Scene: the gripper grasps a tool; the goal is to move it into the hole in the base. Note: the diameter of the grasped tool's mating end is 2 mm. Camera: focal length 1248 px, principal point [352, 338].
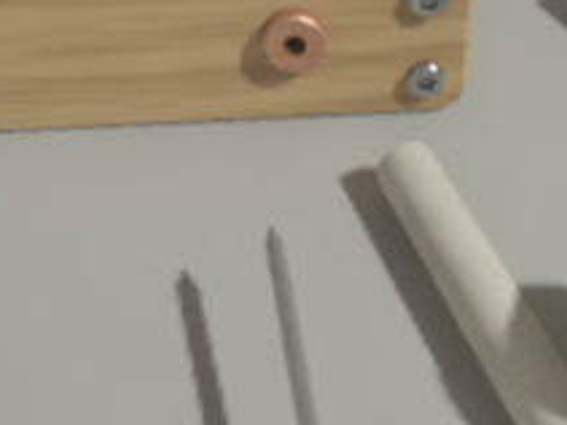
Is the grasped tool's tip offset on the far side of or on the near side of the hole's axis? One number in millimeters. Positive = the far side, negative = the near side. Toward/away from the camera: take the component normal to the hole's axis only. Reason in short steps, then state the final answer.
Tip at [270, 225], hole at [294, 46]
Gap along the axis ≈ 32.7 mm
Pushed straight in, it lands at [265, 54]
Its miss has a component of 6.7 px to the far side
Scale that way ≈ 7.03 px/mm
Offset = 6.7 / 7.03 = 1.0 mm
Answer: +1.0

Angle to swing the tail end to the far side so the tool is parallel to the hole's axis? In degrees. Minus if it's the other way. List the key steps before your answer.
If it were straight, the tool would be seen about 40° from end-on
It's seen about 45° from end-on
Its tail end leans 45 - 40 = 5° to the far side, so its tip points to the near side
Answer: -5

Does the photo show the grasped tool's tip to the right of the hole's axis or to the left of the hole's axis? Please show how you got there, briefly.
Tip at [270, 225], hole at [294, 46]
Gap along the axis ≈ 32.7 mm
Pushed straight in, it lands at [265, 54]
Its miss has a component of 29.2 px left
Scale that way ≈ 8.1 px/mm
Offset = 29.2 / 8.1 = 3.6 mm
Answer: Left
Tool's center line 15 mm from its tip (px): [290, 331]
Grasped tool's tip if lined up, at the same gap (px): [304, 216]
